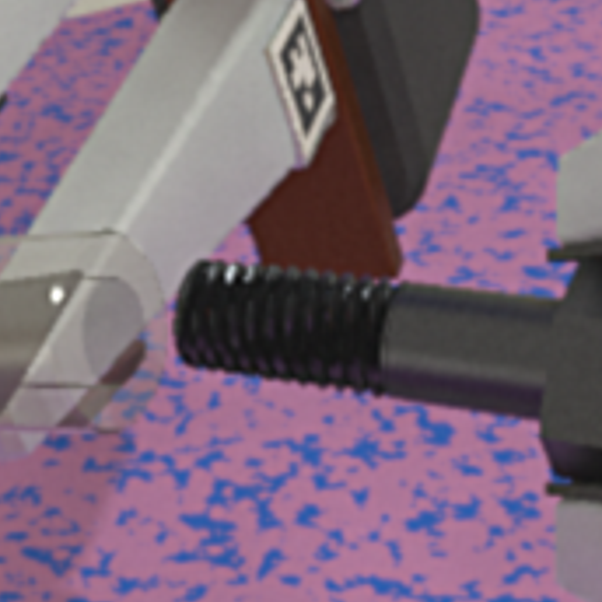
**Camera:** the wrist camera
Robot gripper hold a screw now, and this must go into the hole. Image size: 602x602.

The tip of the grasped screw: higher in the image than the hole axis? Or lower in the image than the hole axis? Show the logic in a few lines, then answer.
Leading end at (195, 312), hole at (114, 332)
Gap along the axis ≈ 8.0 mm
Pushed straight in, it lands at (100, 315)
Its miss has a component of 17.3 px up in the image
Scale that way ≈ 13.65 px/mm
Offset = 17.3 / 13.65 = 1.3 mm
=> Higher
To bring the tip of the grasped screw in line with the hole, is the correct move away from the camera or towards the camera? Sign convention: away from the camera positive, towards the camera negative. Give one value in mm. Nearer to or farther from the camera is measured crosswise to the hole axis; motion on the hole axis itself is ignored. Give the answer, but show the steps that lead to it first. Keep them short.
Leading end at (195, 312), hole at (114, 332)
Gap along the axis ≈ 8.0 mm
Pushed straight in, it lands at (100, 315)
Its miss has a component of 14.1 px towards the camera
Scale that way ≈ 7.78 px/mm
Offset = 14.1 / 7.78 = 1.8 mm
=> +1.8
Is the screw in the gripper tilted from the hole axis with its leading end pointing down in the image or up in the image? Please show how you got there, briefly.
Leading end at (195, 312)
20 mm back along its center line: (487, 352)
If it were straight, that would be at (477, 305)
The difference has a component of 47.1 px down in the image
At about 16.19 px/mm, that's 47.1 / 16.19 = 2.9 mm
Its tail end leans asin(2.9 / 20) = 8° that way, so its leading end points up in the image
=> Up
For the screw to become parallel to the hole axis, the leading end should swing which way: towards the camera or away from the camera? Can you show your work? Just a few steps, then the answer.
If it were straight, the screw would be seen about 59° from end-on
It's seen about 66° from end-on
Its tail end leans 66 - 59 = 7° away from the camera, so its leading end points towards the camera
=> Away
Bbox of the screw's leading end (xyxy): [170, 258, 217, 367]
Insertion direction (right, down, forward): [-0.77, -0.02, 0.64]
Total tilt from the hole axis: 11°
